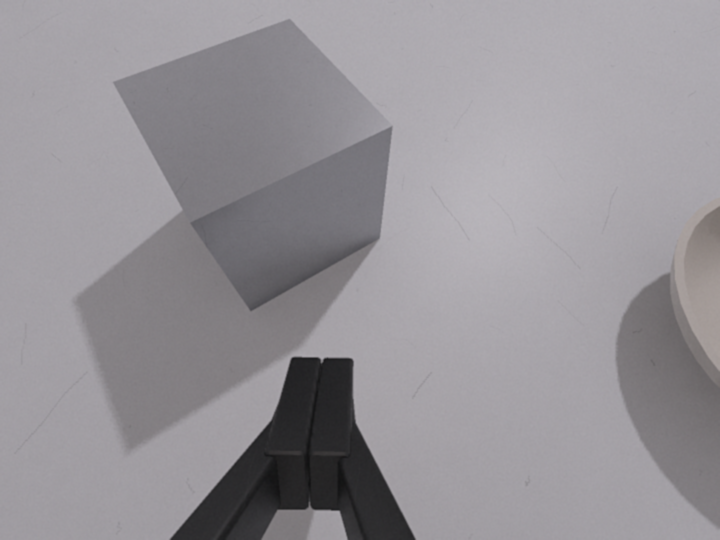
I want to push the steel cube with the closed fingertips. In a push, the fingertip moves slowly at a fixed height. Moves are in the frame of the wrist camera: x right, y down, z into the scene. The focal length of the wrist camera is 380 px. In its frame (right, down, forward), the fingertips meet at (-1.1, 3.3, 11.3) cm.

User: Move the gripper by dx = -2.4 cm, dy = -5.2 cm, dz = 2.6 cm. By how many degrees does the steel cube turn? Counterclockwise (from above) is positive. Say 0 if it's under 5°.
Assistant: -19
